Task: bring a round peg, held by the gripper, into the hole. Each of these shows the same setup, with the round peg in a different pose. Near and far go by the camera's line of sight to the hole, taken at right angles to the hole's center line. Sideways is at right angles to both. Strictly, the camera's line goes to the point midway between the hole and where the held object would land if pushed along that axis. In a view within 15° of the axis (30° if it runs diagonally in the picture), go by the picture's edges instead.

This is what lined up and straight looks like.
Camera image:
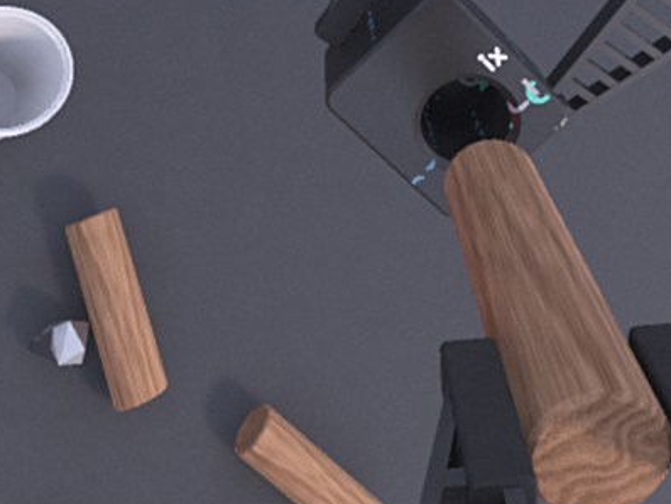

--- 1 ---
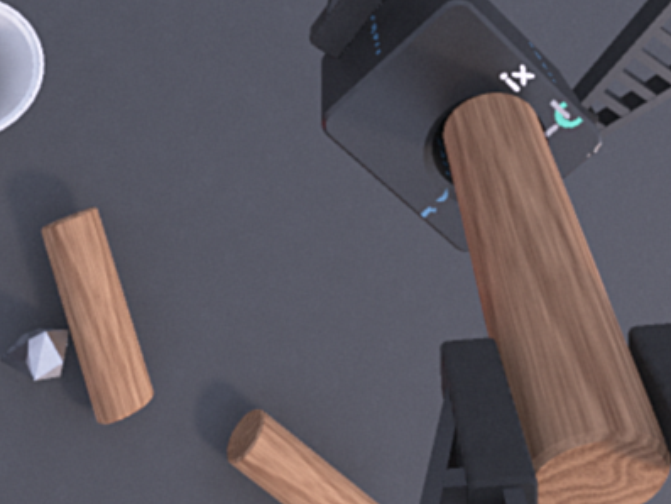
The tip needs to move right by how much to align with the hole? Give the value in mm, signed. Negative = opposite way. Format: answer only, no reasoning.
-2.5
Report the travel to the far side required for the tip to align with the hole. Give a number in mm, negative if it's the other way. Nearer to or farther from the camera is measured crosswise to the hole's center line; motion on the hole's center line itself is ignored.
5.8

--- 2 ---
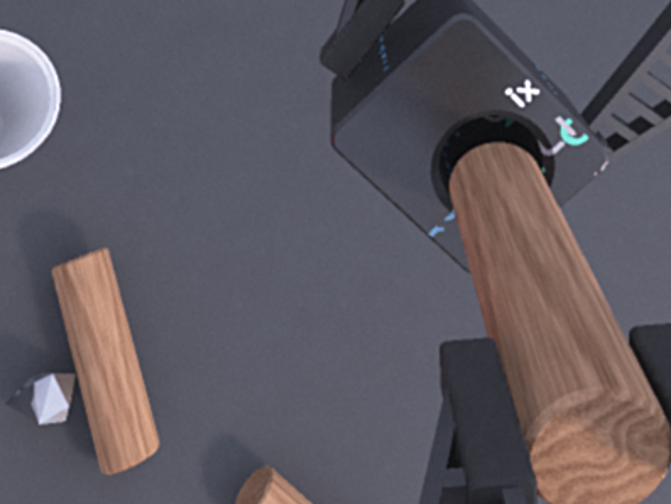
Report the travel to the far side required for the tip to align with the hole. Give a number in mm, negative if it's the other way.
-2.5

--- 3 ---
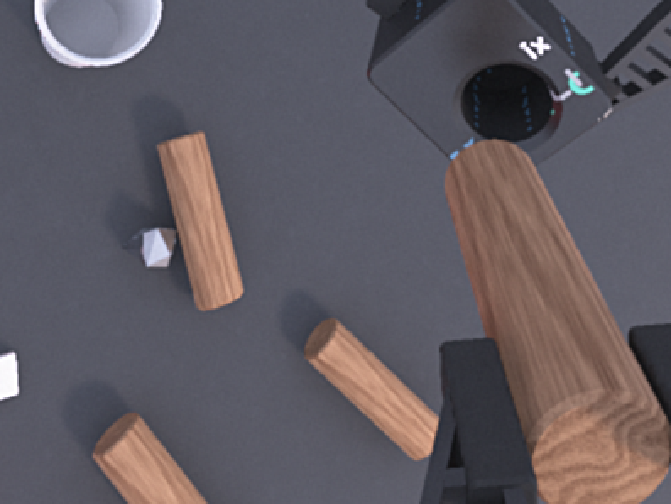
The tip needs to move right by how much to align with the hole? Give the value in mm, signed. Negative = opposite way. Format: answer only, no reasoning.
5.0

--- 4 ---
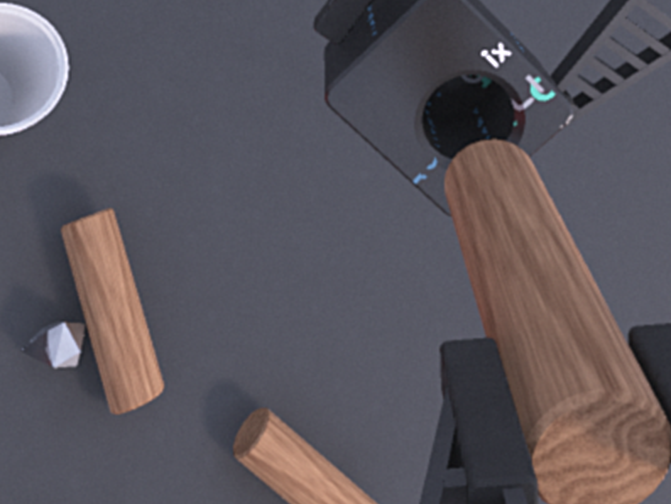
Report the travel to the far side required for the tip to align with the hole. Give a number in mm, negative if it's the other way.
-2.5
